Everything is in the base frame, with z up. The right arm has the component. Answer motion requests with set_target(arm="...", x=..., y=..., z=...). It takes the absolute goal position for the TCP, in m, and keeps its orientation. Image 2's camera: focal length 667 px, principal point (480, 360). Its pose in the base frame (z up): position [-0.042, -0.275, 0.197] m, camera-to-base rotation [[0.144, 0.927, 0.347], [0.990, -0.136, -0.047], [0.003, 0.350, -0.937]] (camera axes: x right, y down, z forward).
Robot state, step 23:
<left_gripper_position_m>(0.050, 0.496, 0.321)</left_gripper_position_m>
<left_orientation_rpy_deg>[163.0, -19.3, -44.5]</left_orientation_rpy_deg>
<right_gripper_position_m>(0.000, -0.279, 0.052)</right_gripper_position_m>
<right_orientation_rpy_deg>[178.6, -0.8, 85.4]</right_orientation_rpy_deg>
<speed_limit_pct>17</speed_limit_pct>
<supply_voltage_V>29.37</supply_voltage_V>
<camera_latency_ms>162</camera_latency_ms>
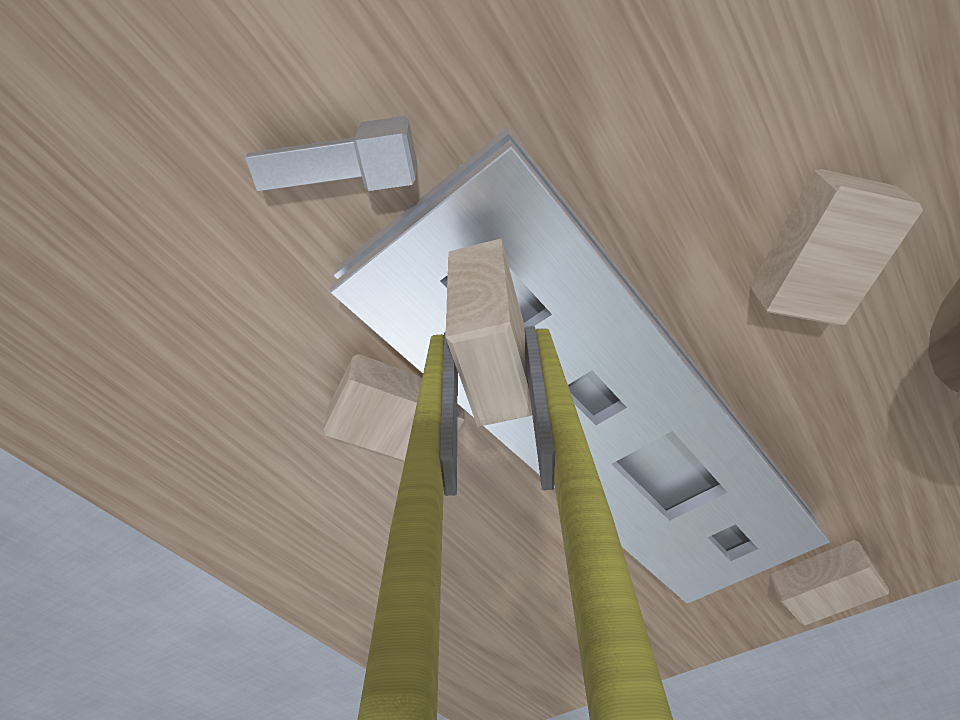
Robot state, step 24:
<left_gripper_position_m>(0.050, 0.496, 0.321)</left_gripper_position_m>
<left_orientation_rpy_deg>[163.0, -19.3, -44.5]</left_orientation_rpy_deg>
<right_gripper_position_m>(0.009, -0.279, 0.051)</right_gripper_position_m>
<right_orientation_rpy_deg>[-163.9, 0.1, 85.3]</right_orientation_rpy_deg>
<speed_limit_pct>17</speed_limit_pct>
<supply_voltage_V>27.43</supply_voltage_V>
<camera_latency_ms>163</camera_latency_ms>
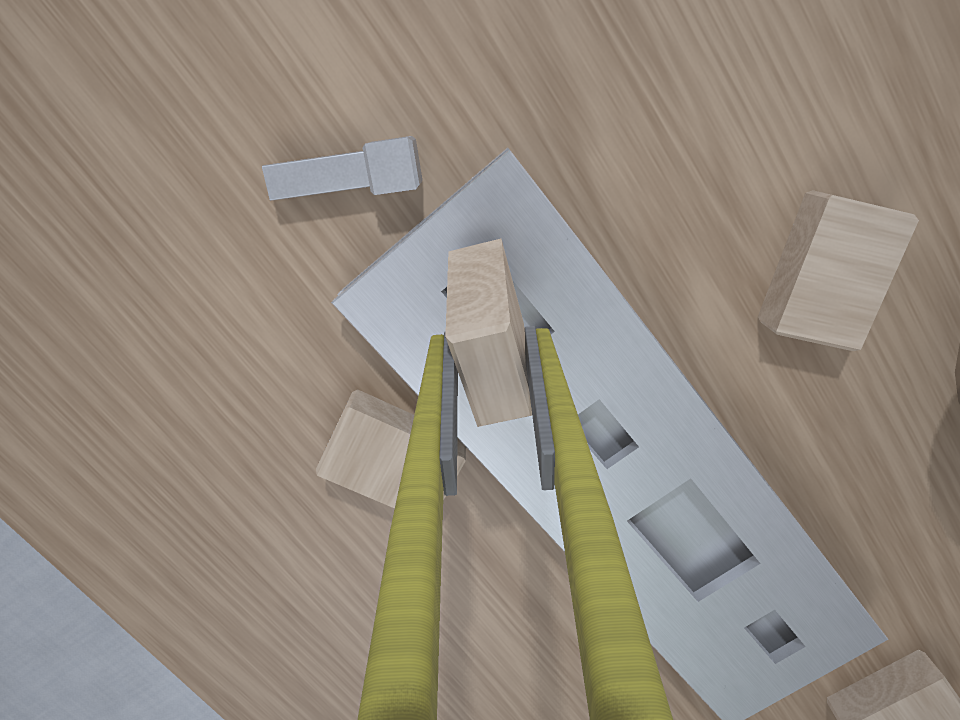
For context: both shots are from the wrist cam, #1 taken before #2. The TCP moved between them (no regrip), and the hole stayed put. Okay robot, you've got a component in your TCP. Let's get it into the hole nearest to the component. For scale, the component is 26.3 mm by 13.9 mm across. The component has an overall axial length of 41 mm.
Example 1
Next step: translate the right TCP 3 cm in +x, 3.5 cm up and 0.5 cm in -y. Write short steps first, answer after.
Now at (0.009, -0.279, 0.051)
Move by (0.030, -0.005, 0.035)
x: 0.009 + 0.030 = 0.039
y: -0.279 - 0.005 = -0.284
z: 0.051 + 0.035 = 0.086
Answer: set_target(arm="right", x=0.039, y=-0.284, z=0.086)
